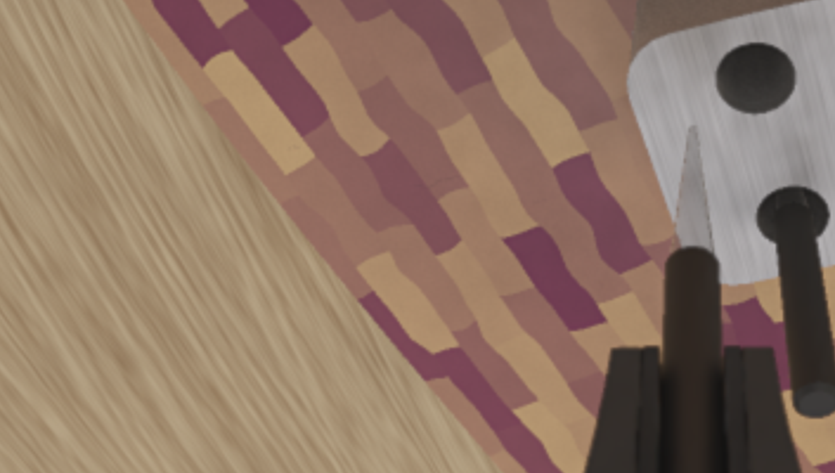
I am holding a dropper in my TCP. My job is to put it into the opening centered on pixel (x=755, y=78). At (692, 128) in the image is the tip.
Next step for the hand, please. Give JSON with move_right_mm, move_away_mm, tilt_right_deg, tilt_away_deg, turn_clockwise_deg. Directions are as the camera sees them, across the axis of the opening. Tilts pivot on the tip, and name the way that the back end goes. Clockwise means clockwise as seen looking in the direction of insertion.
{"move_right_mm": 11.4, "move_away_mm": -4.2, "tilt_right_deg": 0, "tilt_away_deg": -1, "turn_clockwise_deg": 0}

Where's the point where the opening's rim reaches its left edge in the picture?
(715, 80)

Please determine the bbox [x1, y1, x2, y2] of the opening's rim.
[715, 42, 796, 113]

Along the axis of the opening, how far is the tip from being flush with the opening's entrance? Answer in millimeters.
9.3 mm

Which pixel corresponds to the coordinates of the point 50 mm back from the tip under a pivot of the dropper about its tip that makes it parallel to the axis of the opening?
(692, 312)

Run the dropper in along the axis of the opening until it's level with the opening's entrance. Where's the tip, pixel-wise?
(692, 103)
